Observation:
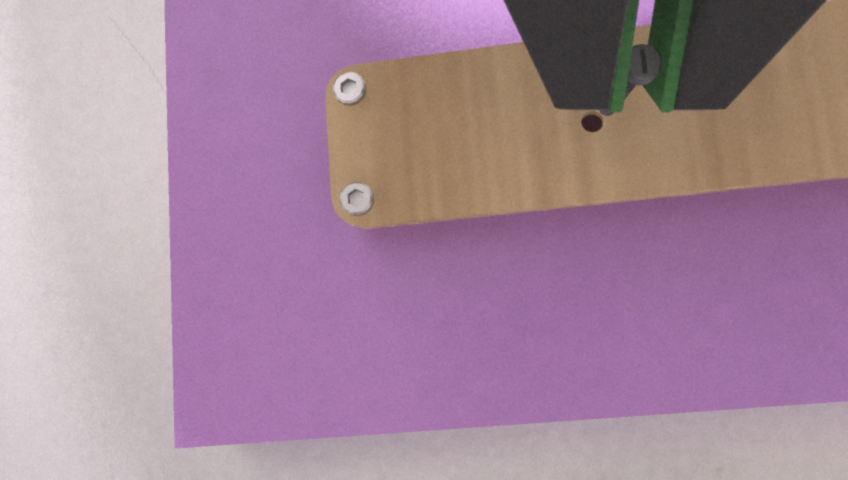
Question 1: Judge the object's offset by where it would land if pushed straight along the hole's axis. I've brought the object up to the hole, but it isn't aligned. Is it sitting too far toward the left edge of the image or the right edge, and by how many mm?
The right edge, 2 mm

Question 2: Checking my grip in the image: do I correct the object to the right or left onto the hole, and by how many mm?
Left, 2 mm

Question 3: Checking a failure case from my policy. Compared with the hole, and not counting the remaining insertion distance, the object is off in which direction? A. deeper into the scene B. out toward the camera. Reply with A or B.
B

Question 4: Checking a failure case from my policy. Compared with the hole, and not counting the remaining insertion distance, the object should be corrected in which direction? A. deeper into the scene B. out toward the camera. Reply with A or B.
A

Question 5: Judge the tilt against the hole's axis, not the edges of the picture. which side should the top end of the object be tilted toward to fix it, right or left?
left
